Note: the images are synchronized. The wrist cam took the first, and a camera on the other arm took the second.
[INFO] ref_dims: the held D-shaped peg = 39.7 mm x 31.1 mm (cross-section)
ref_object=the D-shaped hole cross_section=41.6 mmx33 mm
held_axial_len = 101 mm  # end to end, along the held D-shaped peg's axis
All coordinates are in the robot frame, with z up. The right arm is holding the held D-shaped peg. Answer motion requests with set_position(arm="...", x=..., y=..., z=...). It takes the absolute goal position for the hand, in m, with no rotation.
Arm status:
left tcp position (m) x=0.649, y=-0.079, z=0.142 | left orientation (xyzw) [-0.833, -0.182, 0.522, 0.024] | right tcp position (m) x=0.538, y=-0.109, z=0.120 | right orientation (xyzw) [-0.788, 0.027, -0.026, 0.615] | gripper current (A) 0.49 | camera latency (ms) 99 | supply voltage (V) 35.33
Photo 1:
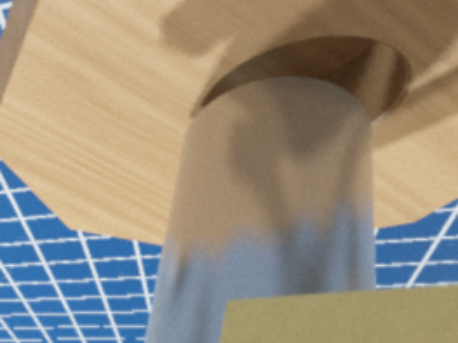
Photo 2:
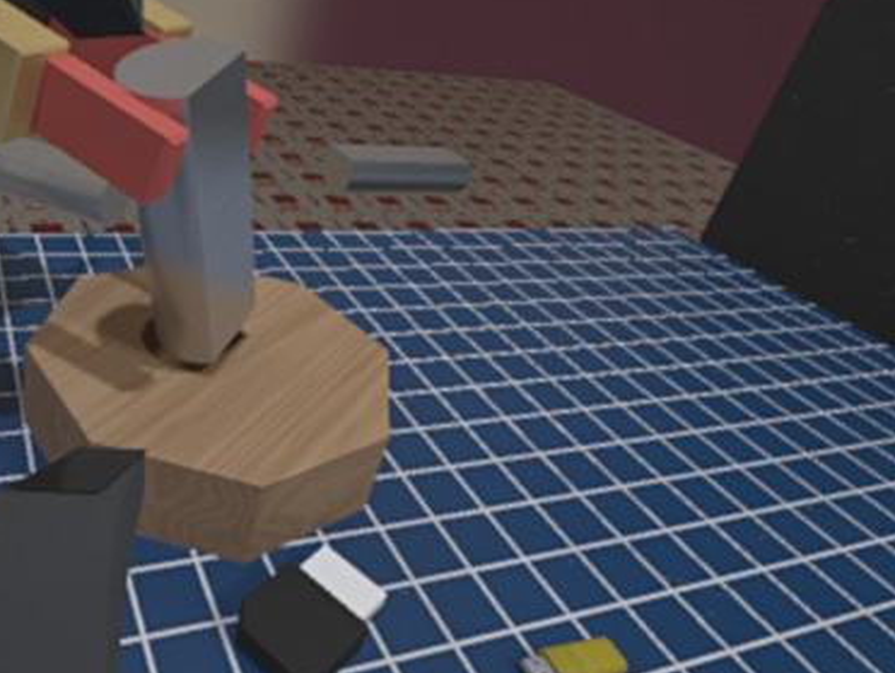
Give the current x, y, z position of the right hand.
x=0.538, y=-0.109, z=0.120
